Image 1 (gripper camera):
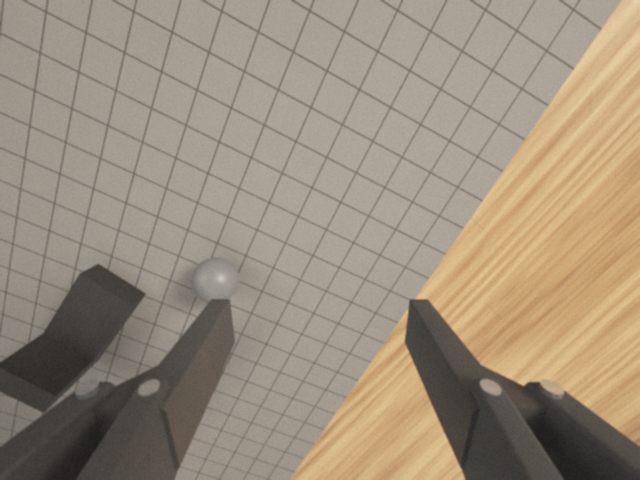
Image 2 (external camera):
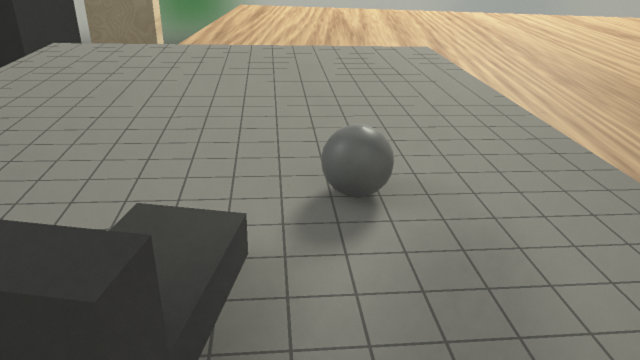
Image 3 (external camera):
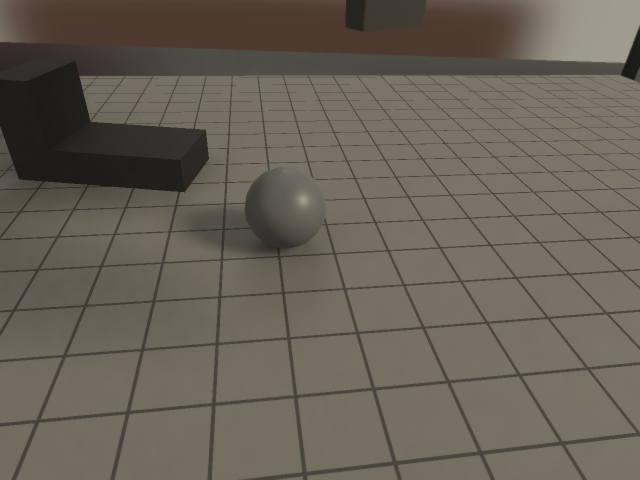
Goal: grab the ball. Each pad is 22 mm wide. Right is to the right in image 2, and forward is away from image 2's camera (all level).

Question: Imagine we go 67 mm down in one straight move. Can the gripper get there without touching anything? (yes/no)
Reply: yes
